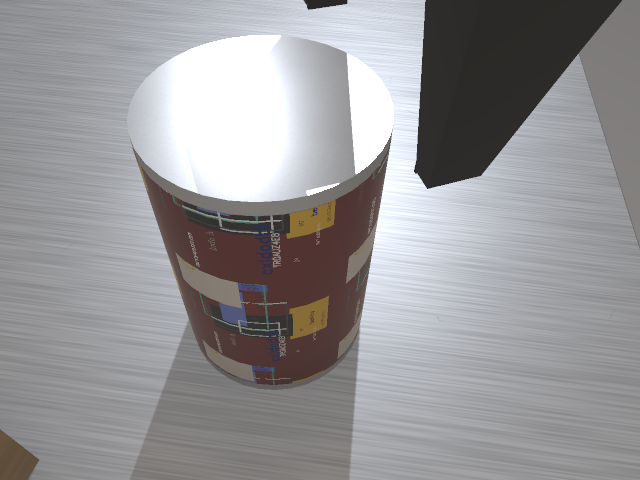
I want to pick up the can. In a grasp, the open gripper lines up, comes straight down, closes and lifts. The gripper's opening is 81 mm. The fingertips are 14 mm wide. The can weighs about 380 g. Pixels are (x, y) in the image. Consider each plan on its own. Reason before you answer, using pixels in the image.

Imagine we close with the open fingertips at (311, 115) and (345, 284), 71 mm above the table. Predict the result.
Way in: clear.
The fingers overlap it by 39 mm from their tips.
Width at the pads: 69 mm
Once gripped, the pads press on it about 10° from head-on.
Weight: about 380 g
Center of mass: (271, 230), 20 mm horizontally from the middle of where it's gripped
The pads can hold that.
Answer: It's held firmly, and lifts cleanly.

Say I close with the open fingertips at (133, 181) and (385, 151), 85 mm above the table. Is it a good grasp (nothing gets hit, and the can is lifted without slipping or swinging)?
Way in: clear.
The fingers overlap it by 25 mm from their tips.
Width at the pads: 73 mm
Once gripped, the pads press on it head-on.
Weight: about 380 g
Center of mass: (271, 230), 2 mm horizontally from the middle of where it's gripped
The pads can hold that.
Answer: Yes.

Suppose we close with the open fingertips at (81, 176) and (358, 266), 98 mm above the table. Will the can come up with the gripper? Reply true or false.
Way in: clear.
The fingers overlap it by 12 mm from their tips.
They meet a corner or a slope.
That's too steep for friction to hold.
Answer: false
